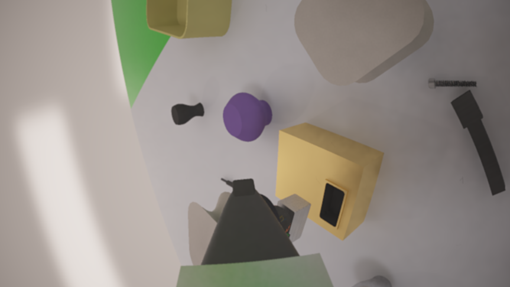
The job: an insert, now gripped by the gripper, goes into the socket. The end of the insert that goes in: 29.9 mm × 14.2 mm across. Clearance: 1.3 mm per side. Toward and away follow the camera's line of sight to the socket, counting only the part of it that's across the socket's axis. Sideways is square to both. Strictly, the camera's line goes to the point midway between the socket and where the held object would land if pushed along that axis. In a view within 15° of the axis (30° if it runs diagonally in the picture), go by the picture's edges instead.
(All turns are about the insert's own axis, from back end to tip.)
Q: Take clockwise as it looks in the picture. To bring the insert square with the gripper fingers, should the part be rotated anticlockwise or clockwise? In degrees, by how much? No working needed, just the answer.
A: Anticlockwise, 10°
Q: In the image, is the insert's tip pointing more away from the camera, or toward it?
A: Away
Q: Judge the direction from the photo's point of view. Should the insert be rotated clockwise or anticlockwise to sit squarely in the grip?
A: Anticlockwise
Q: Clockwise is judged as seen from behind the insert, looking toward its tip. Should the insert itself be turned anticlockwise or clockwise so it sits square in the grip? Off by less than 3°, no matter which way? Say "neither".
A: Anticlockwise
